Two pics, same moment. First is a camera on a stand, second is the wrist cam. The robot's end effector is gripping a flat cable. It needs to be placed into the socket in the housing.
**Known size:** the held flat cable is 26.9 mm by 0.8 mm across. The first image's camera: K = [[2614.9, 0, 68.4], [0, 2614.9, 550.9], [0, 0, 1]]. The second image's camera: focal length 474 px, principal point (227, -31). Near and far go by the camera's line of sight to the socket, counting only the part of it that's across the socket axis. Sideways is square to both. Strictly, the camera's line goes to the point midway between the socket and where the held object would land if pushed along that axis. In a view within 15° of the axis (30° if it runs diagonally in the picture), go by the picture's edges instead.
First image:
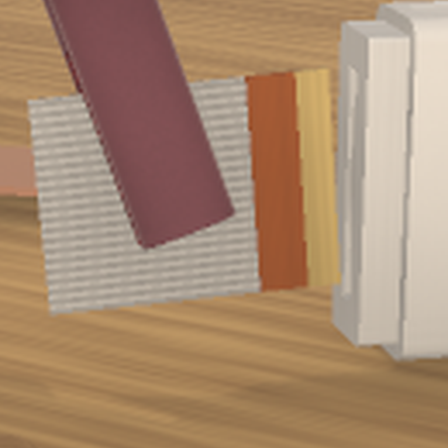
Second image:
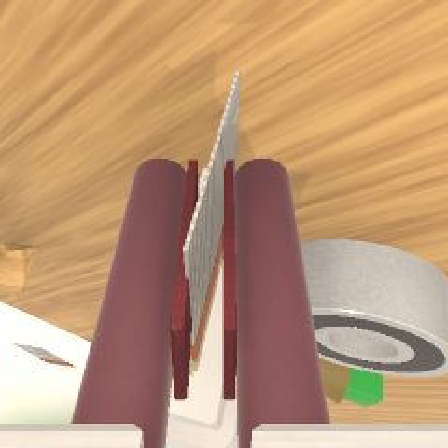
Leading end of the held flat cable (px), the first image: (334, 176)
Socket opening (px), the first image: (349, 185)
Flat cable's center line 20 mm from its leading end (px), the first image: (170, 194)
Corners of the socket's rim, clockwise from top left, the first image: (351, 68), (355, 71), (348, 298), (343, 294)
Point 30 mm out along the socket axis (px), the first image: (107, 198)
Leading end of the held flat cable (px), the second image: (217, 274)
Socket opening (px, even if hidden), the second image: (208, 271)
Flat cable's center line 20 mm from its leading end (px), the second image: (216, 211)
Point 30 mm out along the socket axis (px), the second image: (172, 183)
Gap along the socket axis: 1.4 mm
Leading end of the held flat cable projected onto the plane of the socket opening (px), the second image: (218, 277)
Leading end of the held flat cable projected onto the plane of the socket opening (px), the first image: (345, 176)
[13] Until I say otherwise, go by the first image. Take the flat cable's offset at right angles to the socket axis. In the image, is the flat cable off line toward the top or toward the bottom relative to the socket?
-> Toward the top
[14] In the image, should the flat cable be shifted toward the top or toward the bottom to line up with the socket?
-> Toward the bottom
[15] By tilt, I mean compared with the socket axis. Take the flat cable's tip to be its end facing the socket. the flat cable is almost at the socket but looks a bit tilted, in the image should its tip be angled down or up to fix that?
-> its tip should be angled down.
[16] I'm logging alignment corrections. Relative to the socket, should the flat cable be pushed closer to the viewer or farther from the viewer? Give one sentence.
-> It should be pushed closer to the viewer.
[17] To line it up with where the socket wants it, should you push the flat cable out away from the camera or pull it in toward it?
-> Pull in
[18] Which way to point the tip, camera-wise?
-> Away from the camera.
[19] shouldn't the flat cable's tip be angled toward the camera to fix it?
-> no
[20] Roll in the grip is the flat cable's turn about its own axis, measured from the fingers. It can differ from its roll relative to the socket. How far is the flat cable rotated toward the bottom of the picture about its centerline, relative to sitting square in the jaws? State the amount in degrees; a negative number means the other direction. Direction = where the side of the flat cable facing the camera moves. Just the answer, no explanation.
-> 13.2
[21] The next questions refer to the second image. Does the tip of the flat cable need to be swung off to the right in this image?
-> Yes.
